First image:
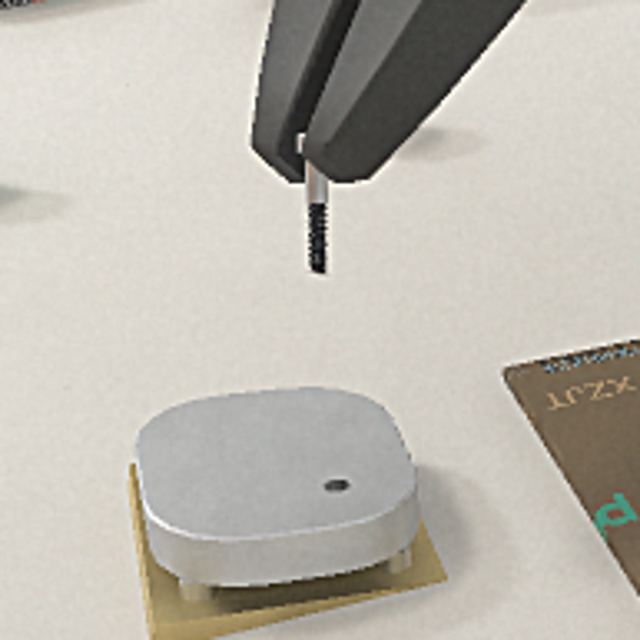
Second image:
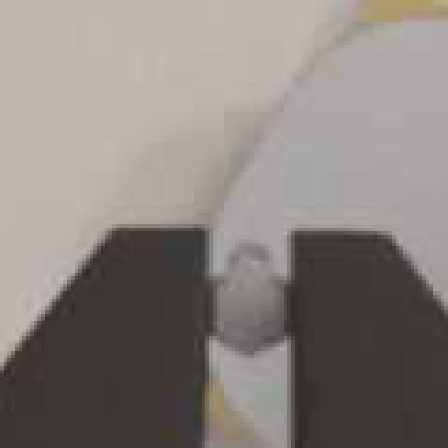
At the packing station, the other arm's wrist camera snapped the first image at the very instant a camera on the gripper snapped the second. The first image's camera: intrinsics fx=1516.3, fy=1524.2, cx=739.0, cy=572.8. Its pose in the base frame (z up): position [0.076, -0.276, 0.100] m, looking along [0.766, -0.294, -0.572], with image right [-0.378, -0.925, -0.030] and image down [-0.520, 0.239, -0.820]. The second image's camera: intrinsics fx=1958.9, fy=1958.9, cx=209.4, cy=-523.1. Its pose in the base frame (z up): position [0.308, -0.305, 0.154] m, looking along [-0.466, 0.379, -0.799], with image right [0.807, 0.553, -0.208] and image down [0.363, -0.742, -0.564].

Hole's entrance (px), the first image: (336, 485)
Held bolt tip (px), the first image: (318, 274)
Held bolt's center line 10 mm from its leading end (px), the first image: (316, 194)
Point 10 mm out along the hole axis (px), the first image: (330, 421)
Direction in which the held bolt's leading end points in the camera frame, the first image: [-0.03, 0.98, 0.19]
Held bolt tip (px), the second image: (250, 263)
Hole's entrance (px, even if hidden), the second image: (318, 296)
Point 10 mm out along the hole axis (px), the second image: (289, 278)
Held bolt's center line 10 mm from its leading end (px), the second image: (250, 289)
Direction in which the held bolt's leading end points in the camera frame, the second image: [0.02, 0.23, 0.97]
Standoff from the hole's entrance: 30 mm
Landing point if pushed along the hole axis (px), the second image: (344, 320)
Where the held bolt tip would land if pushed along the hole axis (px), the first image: (336, 476)
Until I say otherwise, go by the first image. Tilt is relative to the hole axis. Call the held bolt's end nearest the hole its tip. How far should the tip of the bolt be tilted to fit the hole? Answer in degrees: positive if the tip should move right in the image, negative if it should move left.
+4°
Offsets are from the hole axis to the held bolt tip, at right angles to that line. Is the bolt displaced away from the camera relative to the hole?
Yes
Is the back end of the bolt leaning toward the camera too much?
No
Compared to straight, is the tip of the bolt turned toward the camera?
Yes
